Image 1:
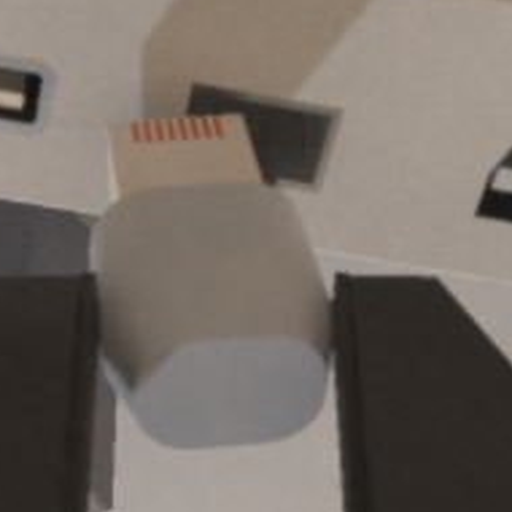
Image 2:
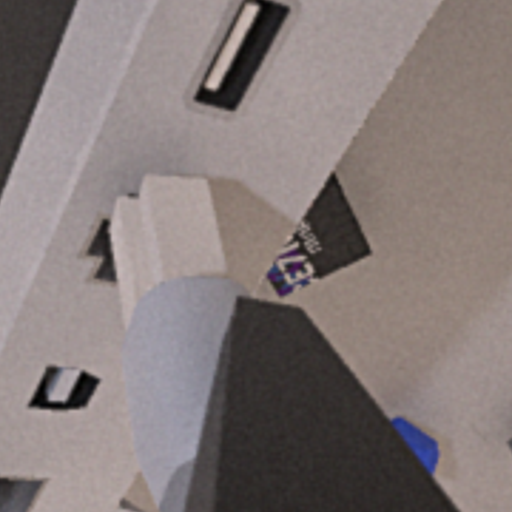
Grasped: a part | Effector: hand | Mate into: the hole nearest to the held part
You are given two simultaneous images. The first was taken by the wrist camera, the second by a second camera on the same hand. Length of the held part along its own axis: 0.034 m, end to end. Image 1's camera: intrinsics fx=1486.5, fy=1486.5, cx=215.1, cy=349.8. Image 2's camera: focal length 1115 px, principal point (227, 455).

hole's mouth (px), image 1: (257, 139)
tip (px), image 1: (174, 150)
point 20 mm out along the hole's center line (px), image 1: (270, 260)
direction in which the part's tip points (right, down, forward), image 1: [-0.14, -0.61, 0.78]
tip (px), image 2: (163, 213)
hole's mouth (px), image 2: (141, 245)
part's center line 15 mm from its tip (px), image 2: (185, 326)
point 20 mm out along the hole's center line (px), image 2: (176, 379)
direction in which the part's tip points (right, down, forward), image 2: [-0.17, -0.86, 0.48]
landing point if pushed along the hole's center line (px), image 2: (158, 195)
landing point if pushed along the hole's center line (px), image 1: (174, 134)
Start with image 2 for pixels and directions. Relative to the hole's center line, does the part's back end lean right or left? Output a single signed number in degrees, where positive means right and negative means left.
-4
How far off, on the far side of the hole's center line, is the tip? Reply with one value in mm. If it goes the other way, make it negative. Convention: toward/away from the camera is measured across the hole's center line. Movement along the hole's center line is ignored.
-6.6
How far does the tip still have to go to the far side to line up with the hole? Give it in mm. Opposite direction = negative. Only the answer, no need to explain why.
+6.6
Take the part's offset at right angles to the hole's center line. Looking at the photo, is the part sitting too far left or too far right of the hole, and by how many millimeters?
Too far right, 3.3 mm
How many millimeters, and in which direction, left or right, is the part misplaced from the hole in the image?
3.3 mm, right
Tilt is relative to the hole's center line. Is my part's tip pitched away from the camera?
No.
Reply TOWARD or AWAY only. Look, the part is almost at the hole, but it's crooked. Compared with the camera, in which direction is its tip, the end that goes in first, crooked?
TOWARD
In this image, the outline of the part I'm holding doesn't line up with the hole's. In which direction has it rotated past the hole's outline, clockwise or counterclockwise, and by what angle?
Counterclockwise, 12°.
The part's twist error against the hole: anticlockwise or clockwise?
The twist error is anticlockwise.
